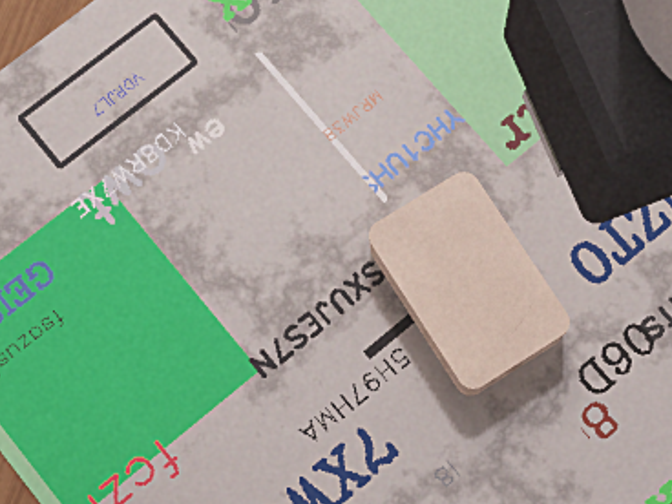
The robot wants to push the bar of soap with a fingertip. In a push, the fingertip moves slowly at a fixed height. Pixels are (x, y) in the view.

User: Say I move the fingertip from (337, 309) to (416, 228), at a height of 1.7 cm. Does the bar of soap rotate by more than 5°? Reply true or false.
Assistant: true
